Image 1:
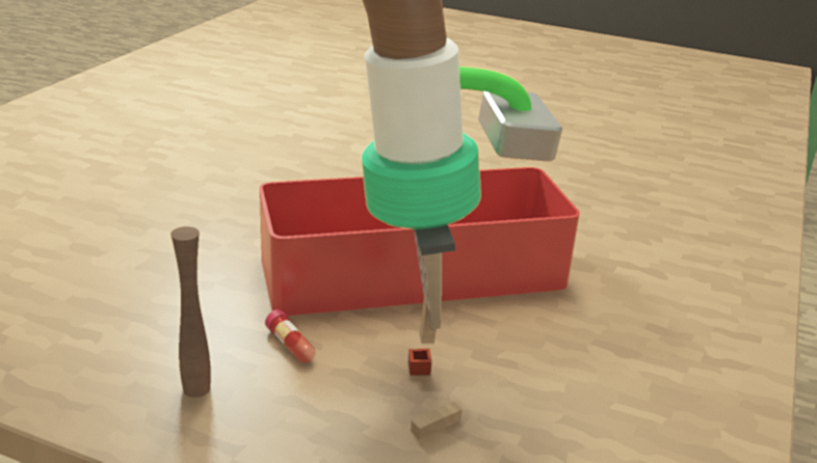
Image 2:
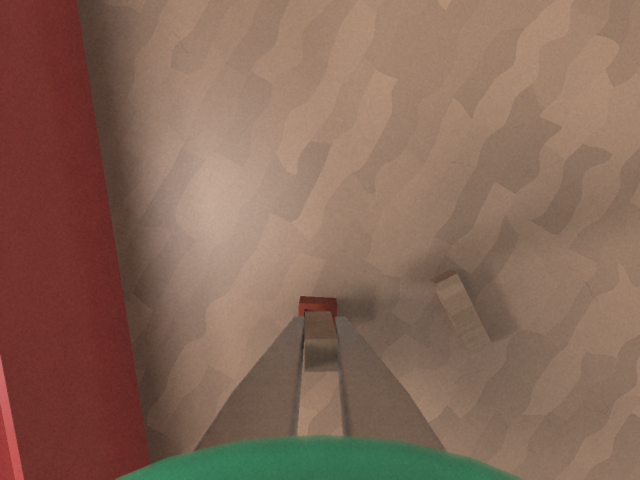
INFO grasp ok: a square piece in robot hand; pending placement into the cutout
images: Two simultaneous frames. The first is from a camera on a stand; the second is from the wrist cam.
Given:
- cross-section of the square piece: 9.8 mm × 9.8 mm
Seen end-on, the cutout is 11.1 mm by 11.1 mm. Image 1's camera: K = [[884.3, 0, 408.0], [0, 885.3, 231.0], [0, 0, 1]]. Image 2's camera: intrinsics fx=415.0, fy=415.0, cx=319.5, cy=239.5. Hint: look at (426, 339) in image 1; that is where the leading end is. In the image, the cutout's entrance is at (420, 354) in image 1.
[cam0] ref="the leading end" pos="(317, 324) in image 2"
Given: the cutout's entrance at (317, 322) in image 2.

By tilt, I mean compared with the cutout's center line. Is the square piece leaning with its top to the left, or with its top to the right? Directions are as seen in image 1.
Top to the right

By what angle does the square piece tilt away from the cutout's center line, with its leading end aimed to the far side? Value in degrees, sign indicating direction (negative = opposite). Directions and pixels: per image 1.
1.5

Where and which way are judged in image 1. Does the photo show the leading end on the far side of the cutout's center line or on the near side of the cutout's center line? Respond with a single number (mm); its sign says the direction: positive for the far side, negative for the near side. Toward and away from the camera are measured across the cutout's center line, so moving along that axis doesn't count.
0.4

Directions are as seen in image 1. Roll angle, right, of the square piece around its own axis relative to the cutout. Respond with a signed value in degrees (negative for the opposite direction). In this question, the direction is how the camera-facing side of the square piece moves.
3.1
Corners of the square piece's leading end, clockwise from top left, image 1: (419, 335), (432, 335), (434, 343), (421, 343)
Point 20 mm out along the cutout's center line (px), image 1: (422, 332)
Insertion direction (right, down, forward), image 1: [-0.06, 0.87, 0.48]
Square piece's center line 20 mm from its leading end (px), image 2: (319, 339)
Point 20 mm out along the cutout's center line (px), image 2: (316, 339)
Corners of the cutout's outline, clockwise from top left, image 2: (304, 309), (331, 310), (329, 336), (303, 335)
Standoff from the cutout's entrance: 14.0 mm
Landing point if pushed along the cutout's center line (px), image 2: (317, 314)
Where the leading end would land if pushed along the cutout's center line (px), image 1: (425, 355)

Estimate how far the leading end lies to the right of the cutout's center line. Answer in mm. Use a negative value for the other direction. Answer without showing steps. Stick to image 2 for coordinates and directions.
0.2
